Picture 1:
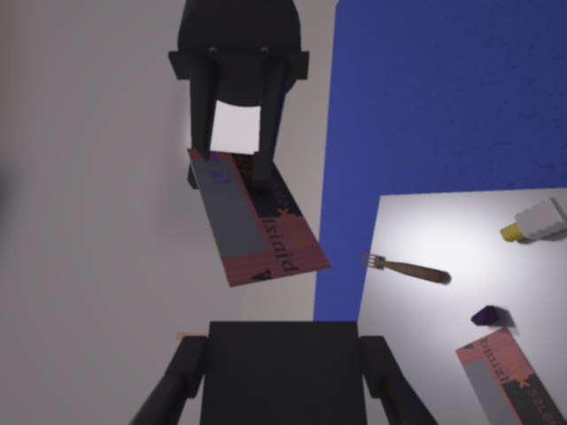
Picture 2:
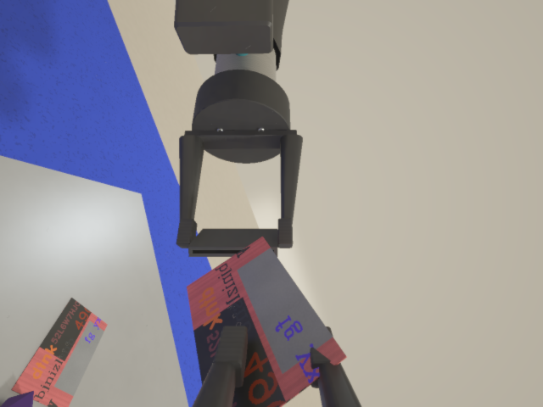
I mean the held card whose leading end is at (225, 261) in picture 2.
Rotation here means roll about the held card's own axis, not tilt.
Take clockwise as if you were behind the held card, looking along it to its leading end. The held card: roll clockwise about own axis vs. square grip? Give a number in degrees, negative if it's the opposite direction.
-26
